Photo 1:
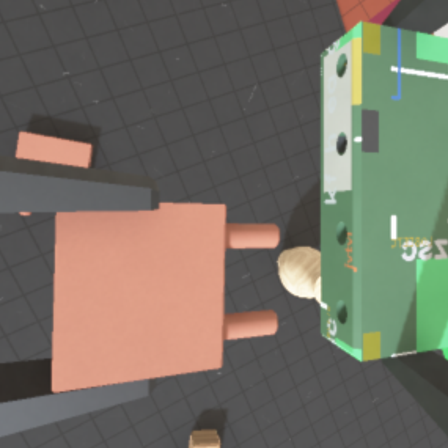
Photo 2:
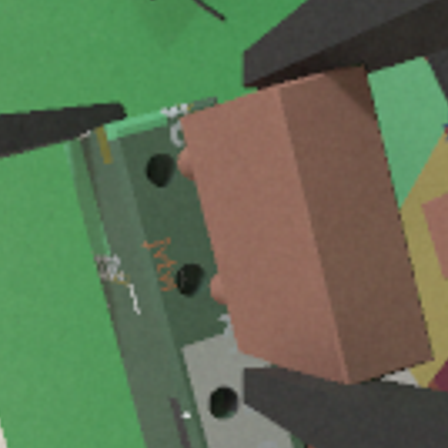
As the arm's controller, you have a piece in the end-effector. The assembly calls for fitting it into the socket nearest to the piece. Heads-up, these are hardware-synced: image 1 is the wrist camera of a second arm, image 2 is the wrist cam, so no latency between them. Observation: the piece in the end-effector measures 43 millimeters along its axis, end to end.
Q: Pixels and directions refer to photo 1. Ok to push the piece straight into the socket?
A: No. Swing the piece's tail end 4.1 degrees farther from the camera, pivoting on its tip. Move the piece 2 mm farther from the camera. Then guide it straight in.

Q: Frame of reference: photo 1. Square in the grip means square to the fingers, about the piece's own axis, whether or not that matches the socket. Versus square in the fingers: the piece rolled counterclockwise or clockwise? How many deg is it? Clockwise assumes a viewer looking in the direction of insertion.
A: 15.7 degrees counterclockwise
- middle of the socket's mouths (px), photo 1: [341, 272]
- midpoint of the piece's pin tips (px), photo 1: [275, 278]
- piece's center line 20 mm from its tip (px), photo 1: [184, 283]
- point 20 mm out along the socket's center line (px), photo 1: [263, 278]
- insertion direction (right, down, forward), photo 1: [0.92, 0.00, 0.39]
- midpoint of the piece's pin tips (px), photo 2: [209, 225]
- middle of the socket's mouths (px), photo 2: [176, 225]
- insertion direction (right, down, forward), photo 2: [-0.23, 0.00, 0.97]
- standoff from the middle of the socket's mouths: 18 mm
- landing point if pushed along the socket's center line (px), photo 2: [165, 229]
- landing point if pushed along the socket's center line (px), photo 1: [345, 273]
